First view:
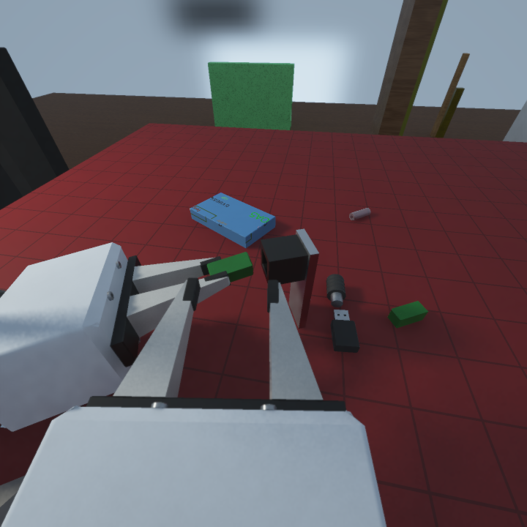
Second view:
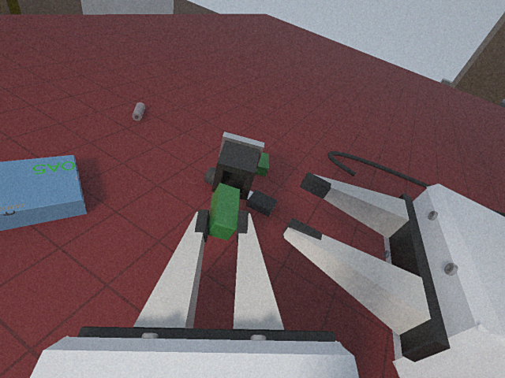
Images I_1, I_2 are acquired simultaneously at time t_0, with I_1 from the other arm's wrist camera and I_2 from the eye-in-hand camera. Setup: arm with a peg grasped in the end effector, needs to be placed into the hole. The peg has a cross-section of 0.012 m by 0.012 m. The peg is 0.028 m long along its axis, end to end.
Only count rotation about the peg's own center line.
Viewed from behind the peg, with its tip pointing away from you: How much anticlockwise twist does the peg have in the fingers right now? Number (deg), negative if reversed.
-25

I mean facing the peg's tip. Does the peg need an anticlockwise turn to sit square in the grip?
No

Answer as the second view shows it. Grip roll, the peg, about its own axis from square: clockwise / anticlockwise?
Clockwise
